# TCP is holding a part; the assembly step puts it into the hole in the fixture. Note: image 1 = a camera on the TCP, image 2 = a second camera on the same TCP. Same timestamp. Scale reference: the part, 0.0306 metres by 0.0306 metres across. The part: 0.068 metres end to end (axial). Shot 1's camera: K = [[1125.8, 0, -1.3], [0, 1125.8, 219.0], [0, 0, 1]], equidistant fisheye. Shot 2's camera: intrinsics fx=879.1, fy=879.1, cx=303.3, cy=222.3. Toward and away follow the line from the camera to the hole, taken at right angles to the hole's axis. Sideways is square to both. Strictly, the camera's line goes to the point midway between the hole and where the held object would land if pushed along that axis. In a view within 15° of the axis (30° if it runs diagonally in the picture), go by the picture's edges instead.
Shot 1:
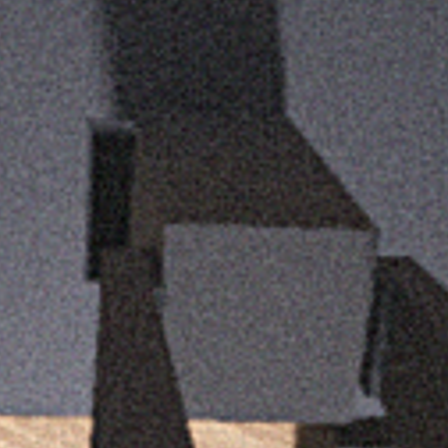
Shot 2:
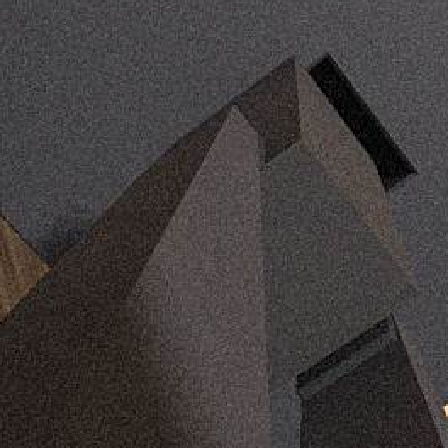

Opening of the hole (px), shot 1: (172, 203)
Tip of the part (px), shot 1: (208, 189)
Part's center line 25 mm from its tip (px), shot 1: (225, 230)
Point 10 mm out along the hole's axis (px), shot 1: (178, 219)
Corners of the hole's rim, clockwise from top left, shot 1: (92, 122), (258, 125), (247, 280), (88, 278)
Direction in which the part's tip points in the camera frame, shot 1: [0.06, -0.32, 0.95]
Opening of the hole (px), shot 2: (311, 161)
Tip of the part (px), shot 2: (279, 150)
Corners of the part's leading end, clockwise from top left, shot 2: (182, 136), (294, 54), (375, 163), (266, 239)
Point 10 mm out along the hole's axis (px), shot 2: (313, 173)
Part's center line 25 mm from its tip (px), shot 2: (279, 185)
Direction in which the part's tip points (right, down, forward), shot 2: [-0.03, -0.35, 0.94]
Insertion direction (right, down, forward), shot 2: [-0.03, -0.34, 0.94]
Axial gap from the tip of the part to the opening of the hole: 2 mm
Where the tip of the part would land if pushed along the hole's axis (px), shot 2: (279, 147)
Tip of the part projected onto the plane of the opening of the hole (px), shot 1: (206, 185)
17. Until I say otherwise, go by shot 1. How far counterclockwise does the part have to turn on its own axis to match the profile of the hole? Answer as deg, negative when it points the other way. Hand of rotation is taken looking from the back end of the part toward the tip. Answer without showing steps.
+1
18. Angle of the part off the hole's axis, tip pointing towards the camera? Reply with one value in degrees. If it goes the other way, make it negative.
-1
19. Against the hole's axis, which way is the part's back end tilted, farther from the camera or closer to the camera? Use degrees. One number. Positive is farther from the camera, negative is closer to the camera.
-1
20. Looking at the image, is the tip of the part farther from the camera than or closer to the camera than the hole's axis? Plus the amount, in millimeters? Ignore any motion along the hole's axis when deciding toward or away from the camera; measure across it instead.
1 mm closer
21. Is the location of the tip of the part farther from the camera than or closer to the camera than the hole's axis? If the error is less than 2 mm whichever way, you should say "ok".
ok
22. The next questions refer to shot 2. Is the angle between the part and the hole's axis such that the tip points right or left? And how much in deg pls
0°
